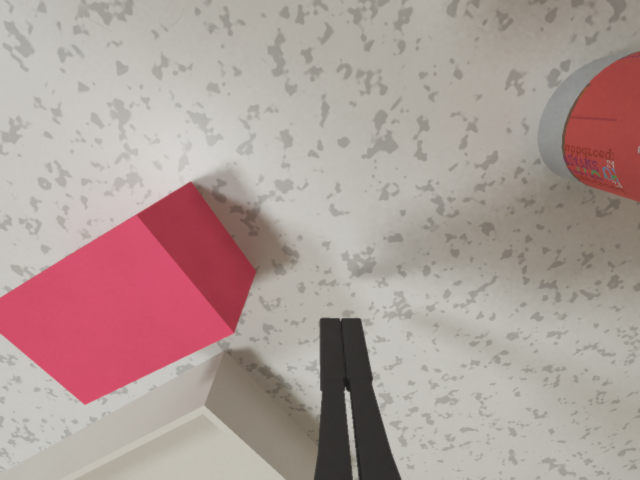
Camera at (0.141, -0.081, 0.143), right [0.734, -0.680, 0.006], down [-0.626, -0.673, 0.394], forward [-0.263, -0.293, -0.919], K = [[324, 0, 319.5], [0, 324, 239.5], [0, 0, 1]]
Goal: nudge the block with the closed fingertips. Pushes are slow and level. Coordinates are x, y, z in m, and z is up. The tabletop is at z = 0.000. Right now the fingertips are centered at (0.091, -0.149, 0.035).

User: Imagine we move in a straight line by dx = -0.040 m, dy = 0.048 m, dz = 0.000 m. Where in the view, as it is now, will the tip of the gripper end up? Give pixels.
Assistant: (186, 308)

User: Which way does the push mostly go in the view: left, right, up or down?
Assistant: left

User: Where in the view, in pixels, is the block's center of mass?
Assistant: (140, 288)

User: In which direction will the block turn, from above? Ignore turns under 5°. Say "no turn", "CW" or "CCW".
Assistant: no turn

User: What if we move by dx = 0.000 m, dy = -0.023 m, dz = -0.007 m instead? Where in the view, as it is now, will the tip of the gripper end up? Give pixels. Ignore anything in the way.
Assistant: (372, 344)

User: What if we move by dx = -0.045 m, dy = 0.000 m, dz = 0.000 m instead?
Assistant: (264, 380)

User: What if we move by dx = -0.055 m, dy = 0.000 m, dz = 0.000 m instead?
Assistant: (249, 392)

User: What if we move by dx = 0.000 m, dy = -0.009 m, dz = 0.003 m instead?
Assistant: (354, 340)
